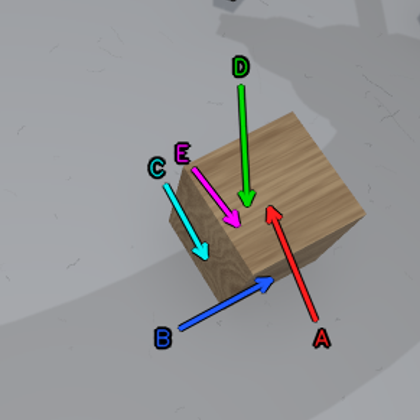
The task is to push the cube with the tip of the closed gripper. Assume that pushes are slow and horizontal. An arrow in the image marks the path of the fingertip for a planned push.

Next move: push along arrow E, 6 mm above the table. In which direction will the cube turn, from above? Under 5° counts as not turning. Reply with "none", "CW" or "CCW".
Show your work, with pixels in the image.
The push goes from [194, 169] to [237, 224].
In the image, it goes mostly down.
The center of mass is at [255, 218]. Projected to the push's height, it's at [244, 236].
The push's line passes through the center of mass.
Pushing down, through the center of mass, slides it with almost no turn.
Answer: none
